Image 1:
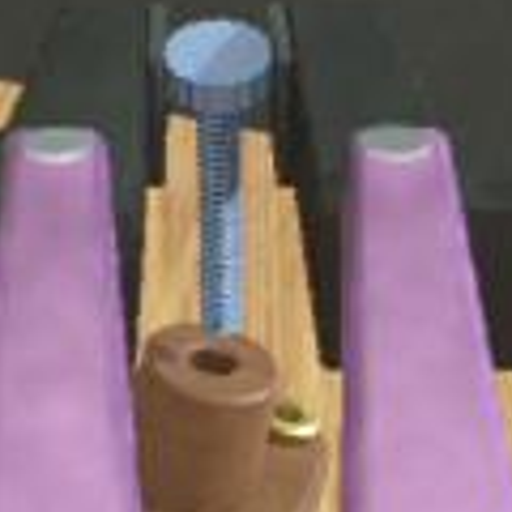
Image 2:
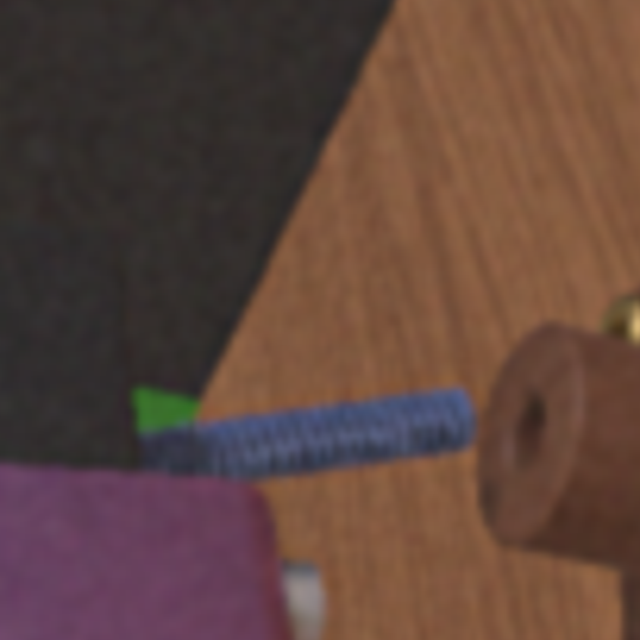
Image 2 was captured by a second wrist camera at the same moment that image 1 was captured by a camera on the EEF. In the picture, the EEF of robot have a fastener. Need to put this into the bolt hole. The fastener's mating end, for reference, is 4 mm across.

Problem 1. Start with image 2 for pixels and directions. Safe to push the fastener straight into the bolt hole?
Not yet. Tilt the fastener's back end 18 degrees toward the top of the picture and 6 degrees further from the camera, pivoting on its tip. Then guide it straight in.
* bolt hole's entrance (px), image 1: x=212, y=358
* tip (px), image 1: x=219, y=322
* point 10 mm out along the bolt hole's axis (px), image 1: x=231, y=266
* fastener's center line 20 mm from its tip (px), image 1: x=218, y=160
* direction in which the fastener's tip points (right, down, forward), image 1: [0.03, 0.87, 0.50]
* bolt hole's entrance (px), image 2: x=522, y=432
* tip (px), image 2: x=461, y=419
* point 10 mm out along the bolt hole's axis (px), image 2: x=368, y=397
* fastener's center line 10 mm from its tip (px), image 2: x=306, y=441
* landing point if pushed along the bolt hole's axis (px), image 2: x=523, y=433
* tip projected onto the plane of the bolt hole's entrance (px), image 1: x=212, y=359
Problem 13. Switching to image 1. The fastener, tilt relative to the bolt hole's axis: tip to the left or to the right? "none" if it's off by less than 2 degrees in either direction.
right
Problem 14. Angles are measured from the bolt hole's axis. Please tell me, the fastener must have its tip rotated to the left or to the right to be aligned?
To the left.
